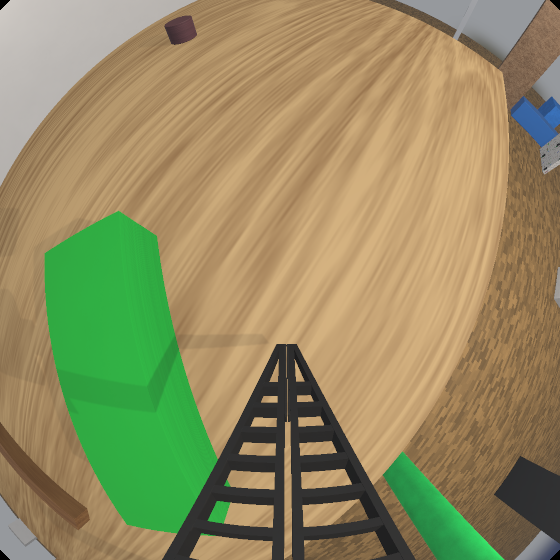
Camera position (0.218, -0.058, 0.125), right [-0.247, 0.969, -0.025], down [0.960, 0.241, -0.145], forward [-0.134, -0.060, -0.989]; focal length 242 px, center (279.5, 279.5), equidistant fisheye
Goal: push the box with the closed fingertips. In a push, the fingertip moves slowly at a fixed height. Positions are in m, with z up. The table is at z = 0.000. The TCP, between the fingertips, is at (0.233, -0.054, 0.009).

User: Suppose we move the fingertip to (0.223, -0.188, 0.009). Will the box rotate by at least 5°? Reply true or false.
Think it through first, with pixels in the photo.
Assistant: The push goes from (286, 347) to (87, 264).
In the photo, it goes mostly left.
The center of mass is at (124, 390). Projected to the push's height, it's at (135, 386).
The push's line passes above the center of mass.
Pushing left, above the center of mass, turns it counterclockwise.
Answer: true

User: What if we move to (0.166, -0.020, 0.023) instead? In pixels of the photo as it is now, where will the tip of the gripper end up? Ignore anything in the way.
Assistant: (389, 226)

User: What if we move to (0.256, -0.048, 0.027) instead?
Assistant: (286, 408)

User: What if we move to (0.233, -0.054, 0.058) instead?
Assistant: (286, 371)
